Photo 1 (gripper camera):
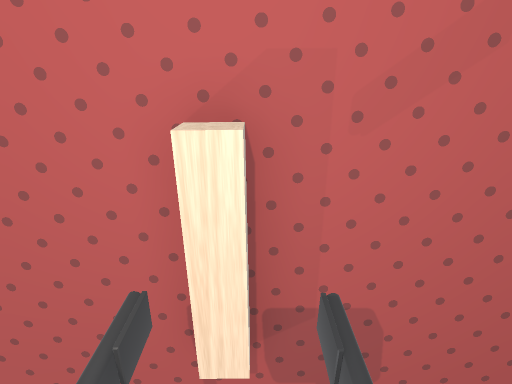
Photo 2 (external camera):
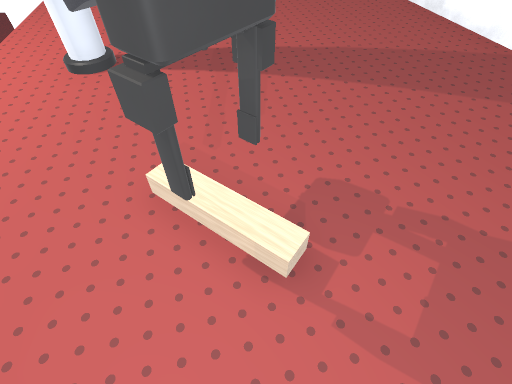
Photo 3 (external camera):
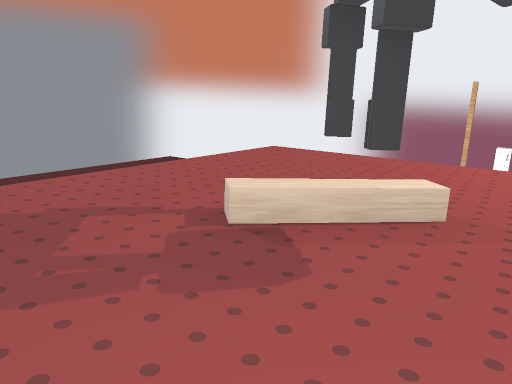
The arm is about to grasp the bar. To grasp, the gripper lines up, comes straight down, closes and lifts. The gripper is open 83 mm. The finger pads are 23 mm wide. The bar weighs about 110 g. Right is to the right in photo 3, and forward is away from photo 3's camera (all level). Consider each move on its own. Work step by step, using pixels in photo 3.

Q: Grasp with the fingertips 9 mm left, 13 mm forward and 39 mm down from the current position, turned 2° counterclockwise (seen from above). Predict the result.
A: Open fingertips: [321, 177] and [357, 199]
Their height above the table: 25 mm
Way in: clear.
The fingers overlap it by 3 mm from their tips.
Width at the pads: 36 mm
Once gripped, the pads press on it head-on.
Weight: about 110 g
Center of mass: [335, 199], 1 mm horizontally from the middle of where it's gripped
The pads can hold that.
Answer: It's held firmly, and lifts cleanly.

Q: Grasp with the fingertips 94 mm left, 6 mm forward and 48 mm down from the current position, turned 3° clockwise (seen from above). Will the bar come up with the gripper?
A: Open fingertips: [232, 185] and [235, 209]
Their height above the table: 15 mm
Way in: clear.
The fingers overlap it by 13 mm from their tips.
Width at the pads: 36 mm
Once gripped, the pads press on it head-on.
Weight: about 110 g
Center of mass: [335, 199], 84 mm horizontally from the middle of where it's gripped
The pads can hold that.
Answer: Yes
